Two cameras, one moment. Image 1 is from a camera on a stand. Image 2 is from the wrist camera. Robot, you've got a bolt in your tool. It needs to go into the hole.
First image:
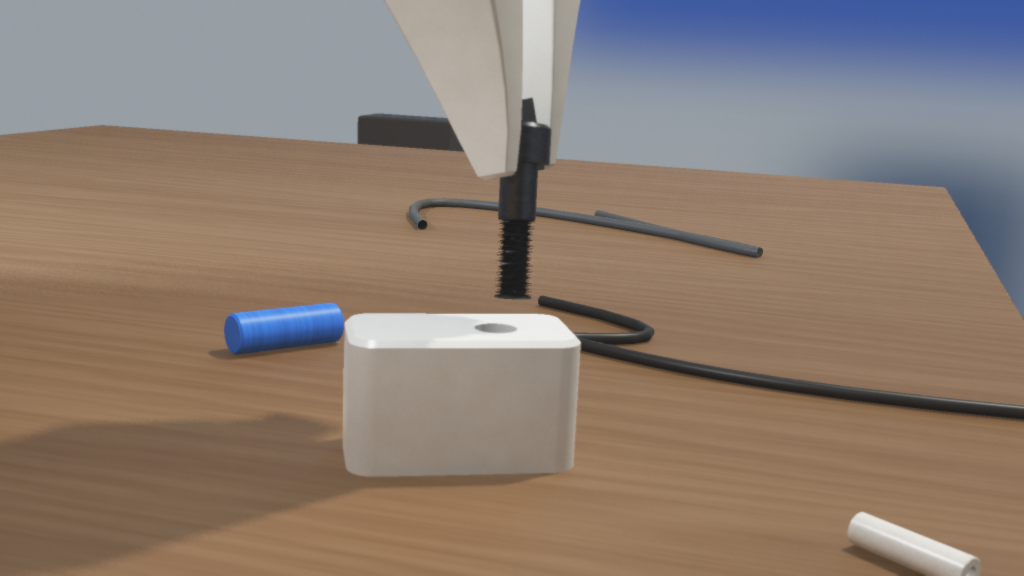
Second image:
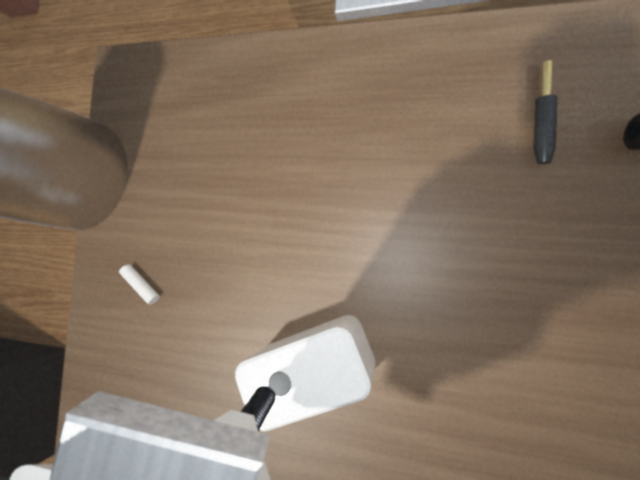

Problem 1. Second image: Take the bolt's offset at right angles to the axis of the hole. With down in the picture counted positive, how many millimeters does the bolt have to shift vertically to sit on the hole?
-2.5 mm
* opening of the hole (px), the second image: [279, 383]

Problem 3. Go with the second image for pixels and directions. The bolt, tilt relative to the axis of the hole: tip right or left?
left

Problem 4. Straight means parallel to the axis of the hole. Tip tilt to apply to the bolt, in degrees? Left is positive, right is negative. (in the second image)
-2°
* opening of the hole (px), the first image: [496, 328]
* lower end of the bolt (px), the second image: [265, 395]
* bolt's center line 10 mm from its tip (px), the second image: [256, 410]

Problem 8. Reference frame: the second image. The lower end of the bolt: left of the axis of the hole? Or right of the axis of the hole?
left

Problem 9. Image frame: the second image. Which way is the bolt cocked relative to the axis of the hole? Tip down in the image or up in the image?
up

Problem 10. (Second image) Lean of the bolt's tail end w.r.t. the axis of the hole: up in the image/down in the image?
down
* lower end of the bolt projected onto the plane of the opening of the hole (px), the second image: [272, 388]
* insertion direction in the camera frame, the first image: [-0.05, 0.98, 0.21]
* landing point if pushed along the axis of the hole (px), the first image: [511, 327]
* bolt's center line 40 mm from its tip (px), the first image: [520, 142]
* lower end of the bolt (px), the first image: [512, 298]
